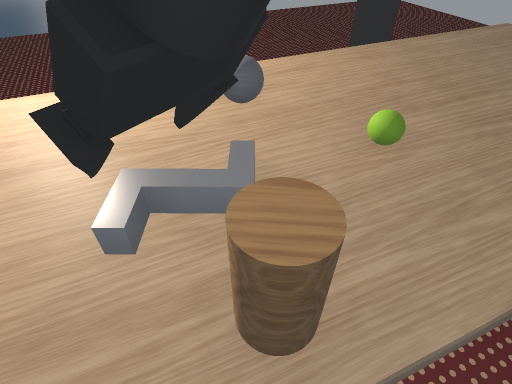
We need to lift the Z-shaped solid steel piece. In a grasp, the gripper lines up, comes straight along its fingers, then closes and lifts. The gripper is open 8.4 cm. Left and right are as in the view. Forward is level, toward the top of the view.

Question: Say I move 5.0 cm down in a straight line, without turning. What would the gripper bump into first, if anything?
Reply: The Z-shaped solid steel piece
